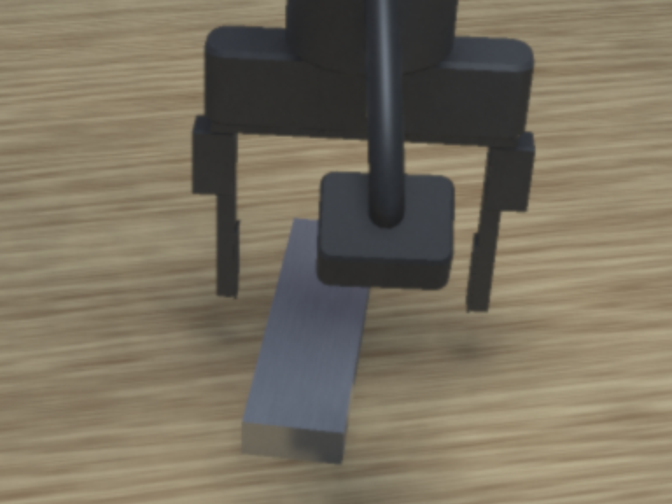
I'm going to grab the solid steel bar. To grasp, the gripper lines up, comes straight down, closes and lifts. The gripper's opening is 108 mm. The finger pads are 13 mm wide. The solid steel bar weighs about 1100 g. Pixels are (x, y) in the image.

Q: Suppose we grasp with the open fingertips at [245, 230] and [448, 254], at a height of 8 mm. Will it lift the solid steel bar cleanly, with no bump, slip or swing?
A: No.
